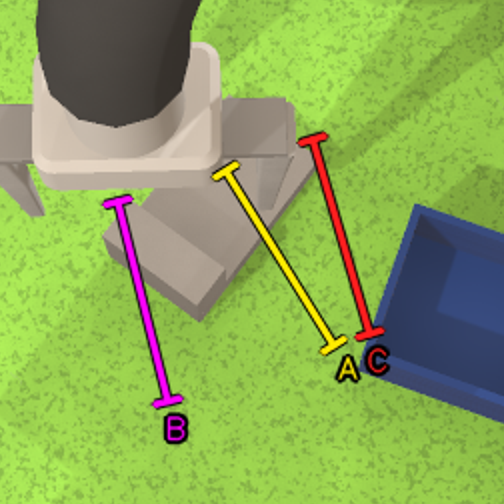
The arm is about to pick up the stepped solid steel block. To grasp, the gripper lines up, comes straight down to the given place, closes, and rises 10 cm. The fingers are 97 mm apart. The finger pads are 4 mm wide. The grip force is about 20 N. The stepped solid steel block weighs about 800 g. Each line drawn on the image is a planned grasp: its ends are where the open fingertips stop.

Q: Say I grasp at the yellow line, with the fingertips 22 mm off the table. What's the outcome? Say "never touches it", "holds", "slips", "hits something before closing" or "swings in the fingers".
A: never touches it
